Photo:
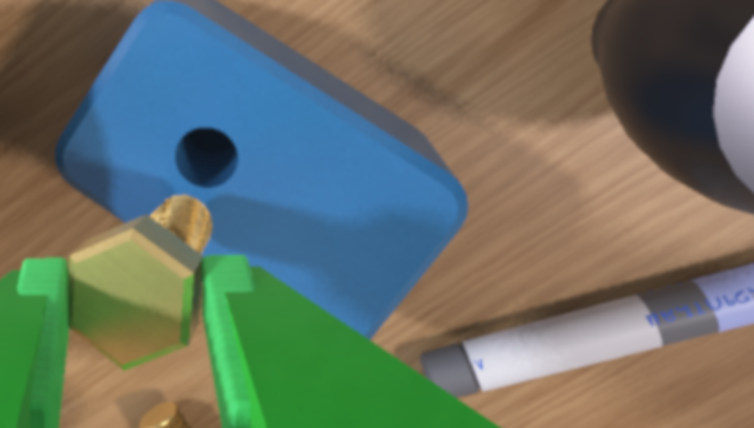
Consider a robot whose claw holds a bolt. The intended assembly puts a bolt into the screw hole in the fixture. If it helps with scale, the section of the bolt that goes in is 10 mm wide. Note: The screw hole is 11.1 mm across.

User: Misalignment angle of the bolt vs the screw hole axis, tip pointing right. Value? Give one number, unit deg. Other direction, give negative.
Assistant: +6
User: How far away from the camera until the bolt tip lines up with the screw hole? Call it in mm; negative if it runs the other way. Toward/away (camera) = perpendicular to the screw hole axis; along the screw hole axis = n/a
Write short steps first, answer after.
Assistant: Tip at [183, 223], screw hole at [206, 157]
Gap along the axis ≈ 8.5 mm
Pushed straight in, it lands at [188, 207]
Its miss has a component of 52.5 px farther from the camera
Scale that way ≈ 5.39 px/mm
Offset = 52.5 / 5.39 = 9.7 mm
Answer: -9.7
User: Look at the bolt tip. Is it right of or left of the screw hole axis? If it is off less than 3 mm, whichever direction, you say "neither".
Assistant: neither
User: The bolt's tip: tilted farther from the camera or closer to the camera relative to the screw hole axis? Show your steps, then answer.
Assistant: Tip at [183, 223]
30 mm back along its center line: [148, 272]
If it were straight, that would be at [164, 297]
The difference has a component of 18.6 px closer to the camera
At about 6.83 px/mm, that's 18.6 / 6.83 = 2.7 mm
Its rear end leans asin(2.7 / 30) = 5° that way, so its tip points farther from the camera
Answer: farther
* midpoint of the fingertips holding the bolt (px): [135, 287]
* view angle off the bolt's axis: 16°
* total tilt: 8°
